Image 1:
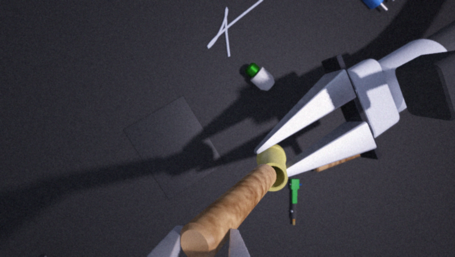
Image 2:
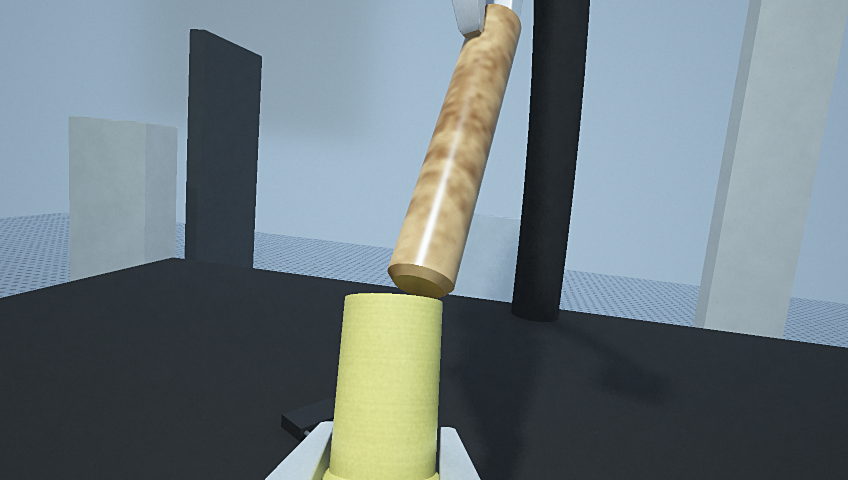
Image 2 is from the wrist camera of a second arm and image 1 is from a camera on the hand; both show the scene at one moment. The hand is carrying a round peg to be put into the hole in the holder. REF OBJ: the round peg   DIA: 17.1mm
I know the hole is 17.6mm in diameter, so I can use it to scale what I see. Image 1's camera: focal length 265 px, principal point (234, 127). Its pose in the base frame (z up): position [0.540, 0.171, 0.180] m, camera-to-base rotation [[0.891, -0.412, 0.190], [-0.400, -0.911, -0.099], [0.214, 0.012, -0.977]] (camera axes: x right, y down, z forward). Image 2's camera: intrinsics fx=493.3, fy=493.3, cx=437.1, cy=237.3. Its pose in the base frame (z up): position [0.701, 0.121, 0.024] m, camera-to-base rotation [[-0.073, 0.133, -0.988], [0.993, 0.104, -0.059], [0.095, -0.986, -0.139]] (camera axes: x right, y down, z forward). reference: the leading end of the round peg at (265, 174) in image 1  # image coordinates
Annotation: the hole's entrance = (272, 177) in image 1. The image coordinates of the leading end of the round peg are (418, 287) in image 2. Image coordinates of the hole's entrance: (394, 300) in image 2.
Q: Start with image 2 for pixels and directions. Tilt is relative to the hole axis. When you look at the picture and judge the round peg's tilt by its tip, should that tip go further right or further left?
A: The tip should go further right.
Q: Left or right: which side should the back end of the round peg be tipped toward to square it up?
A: Left
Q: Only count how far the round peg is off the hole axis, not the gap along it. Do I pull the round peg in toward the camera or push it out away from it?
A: Pull it in toward the camera, 2.5 mm.
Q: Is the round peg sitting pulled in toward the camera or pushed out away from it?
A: Pushed out away from the camera, 2.5 mm.
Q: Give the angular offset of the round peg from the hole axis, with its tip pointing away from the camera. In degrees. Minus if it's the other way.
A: -12
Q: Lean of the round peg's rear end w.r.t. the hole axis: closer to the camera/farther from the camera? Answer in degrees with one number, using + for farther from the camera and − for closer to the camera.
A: 12
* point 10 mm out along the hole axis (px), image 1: (272, 183)
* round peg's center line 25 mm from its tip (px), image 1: (254, 185)
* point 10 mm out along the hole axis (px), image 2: (396, 259)
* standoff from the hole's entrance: 3.9 mm
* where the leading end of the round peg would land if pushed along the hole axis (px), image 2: (417, 302)
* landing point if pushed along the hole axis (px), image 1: (265, 172)
